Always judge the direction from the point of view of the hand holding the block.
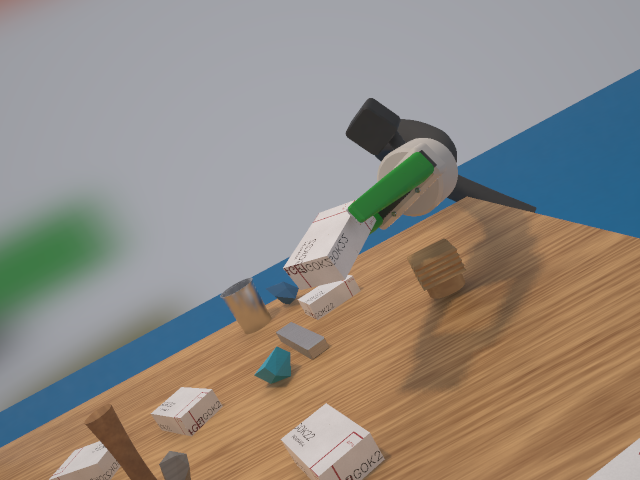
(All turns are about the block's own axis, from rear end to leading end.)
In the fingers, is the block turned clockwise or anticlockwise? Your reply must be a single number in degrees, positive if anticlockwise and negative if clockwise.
22.6
